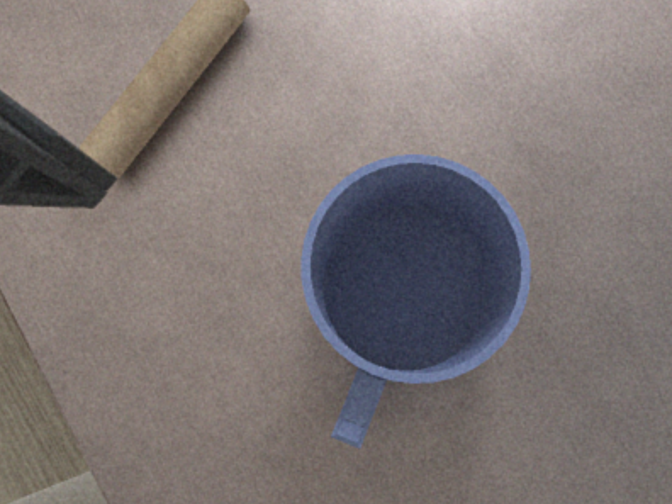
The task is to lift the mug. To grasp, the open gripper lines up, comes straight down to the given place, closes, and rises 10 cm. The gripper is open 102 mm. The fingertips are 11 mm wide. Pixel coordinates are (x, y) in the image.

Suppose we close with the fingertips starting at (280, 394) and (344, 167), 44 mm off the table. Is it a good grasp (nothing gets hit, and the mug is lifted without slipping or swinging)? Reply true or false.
false
